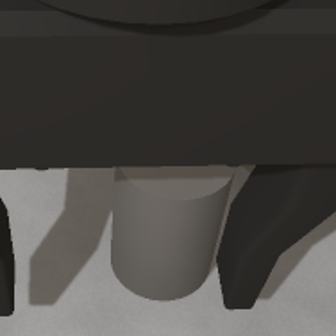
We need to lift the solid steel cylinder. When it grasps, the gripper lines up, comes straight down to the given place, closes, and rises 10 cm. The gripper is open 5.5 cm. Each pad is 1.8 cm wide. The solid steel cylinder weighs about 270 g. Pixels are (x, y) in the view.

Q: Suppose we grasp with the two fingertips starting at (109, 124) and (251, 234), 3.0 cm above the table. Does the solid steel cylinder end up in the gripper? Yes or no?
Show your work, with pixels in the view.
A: Way in: clear.
The fingers overlap it by 1.7 cm from their tips.
Width at the pads: 3.0 cm
Once gripped, the pads press on it head-on.
Weight: about 270 g
Center of mass: (167, 210), 0.7 cm horizontally from the middle of where it's gripped
The pads can hold that.
Answer: Yes
